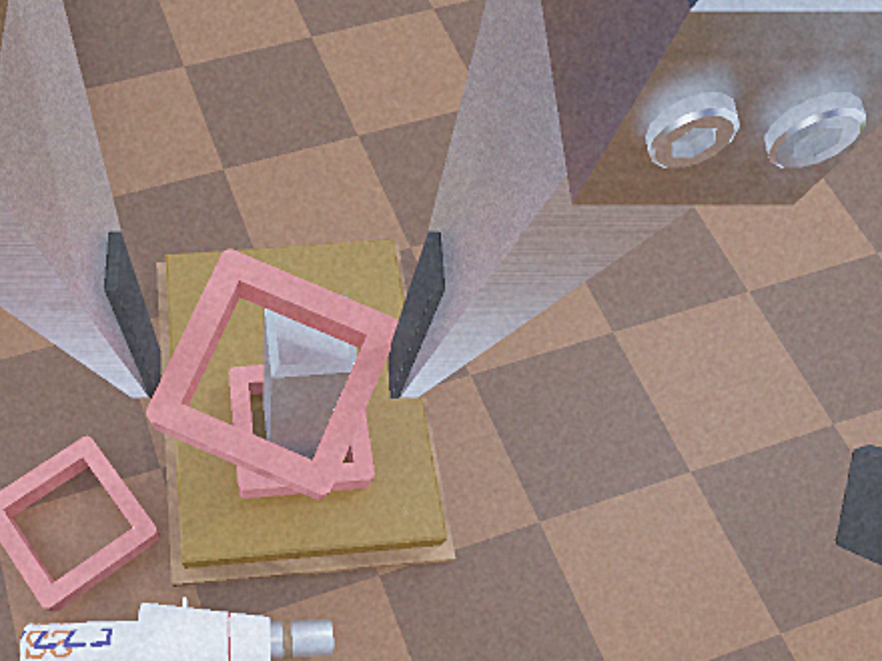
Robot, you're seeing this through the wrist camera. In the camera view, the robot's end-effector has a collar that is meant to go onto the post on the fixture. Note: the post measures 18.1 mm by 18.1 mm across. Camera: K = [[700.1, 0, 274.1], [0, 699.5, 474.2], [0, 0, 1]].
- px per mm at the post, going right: 4.9
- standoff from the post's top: 5.1 mm
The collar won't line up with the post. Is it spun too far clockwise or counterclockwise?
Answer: It's spun 29° too far clockwise.
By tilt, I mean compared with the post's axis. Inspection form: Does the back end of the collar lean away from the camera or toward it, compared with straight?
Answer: The back end leans 10° toward the camera.
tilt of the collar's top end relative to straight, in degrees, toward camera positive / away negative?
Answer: +10°
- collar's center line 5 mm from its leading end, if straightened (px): (274, 368)
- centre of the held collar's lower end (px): (273, 381)
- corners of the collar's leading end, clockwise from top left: (226, 265), (394, 336), (323, 502), (149, 427)
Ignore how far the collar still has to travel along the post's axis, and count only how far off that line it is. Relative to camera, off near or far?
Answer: Near
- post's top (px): (311, 331)
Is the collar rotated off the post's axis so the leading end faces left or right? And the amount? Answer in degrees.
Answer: left, 2°
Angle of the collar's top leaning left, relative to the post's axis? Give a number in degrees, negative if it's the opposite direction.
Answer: -2
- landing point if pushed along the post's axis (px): (273, 392)
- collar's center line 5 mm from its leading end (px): (274, 373)
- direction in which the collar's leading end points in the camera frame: [-0.03, 0.16, 0.99]
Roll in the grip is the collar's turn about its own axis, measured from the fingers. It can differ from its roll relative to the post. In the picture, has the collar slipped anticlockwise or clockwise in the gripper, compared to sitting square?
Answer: clockwise
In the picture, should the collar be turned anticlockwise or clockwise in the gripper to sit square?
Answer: anticlockwise
